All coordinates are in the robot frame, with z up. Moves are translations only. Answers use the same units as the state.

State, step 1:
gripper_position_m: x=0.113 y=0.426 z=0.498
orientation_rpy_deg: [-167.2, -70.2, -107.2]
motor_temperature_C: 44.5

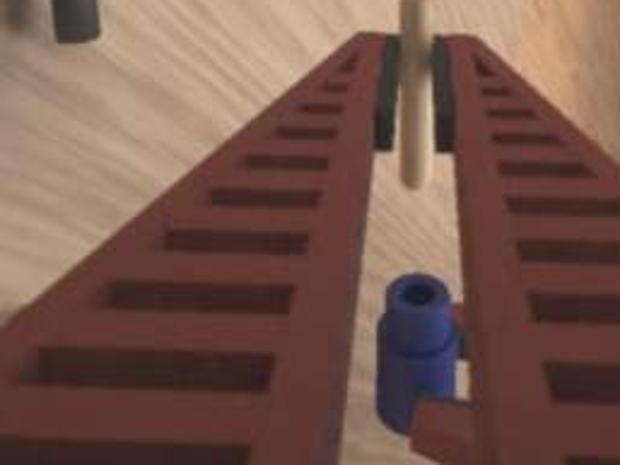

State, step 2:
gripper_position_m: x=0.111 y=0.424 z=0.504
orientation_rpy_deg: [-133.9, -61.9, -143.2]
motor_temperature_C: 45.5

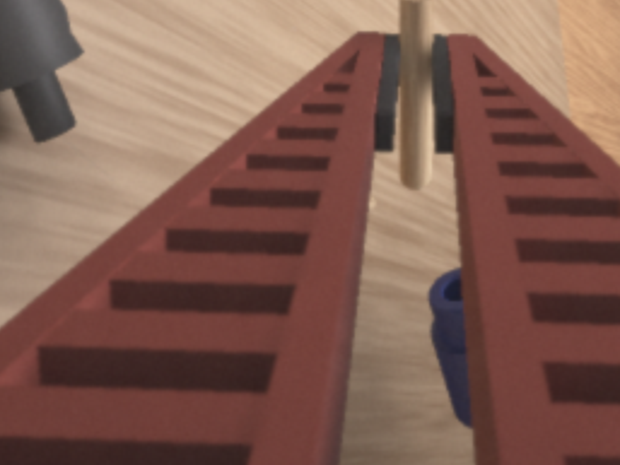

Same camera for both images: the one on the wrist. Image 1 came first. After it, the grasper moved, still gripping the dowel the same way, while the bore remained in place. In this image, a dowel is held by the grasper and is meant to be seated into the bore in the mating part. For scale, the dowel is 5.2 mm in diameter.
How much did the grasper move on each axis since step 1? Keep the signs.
x=-0.002 y=-0.002 z=0.006
